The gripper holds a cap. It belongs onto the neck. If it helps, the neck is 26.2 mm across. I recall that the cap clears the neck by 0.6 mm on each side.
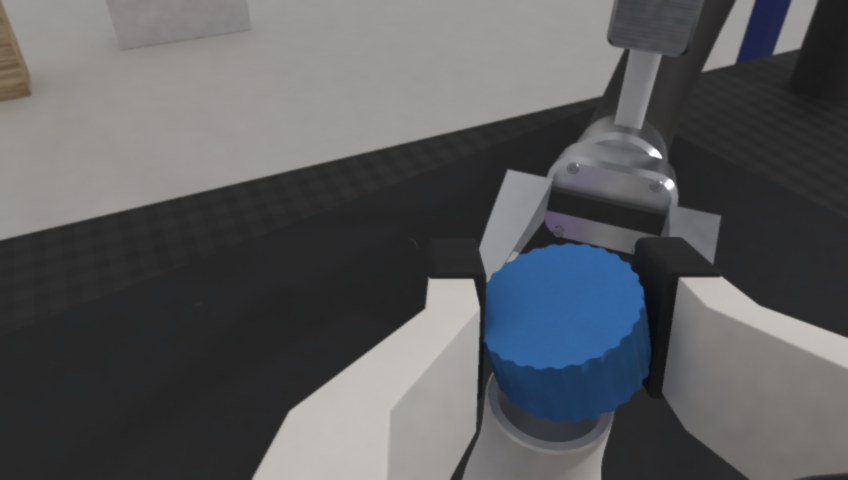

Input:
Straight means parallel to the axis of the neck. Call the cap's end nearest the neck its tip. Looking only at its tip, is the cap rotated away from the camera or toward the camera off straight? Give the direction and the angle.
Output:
Away from the camera, 7.0°
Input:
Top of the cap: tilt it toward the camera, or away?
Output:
Away
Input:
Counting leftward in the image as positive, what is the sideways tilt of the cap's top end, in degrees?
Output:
17.0°
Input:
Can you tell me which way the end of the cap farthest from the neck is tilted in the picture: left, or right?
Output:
Left
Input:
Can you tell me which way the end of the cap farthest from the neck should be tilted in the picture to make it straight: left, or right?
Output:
Right
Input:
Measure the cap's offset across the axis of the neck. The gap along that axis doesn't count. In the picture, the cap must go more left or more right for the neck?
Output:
More left
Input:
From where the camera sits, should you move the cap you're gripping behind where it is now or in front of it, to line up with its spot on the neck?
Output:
In front
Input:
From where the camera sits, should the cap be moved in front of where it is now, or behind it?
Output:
in front
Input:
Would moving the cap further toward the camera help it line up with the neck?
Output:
Yes
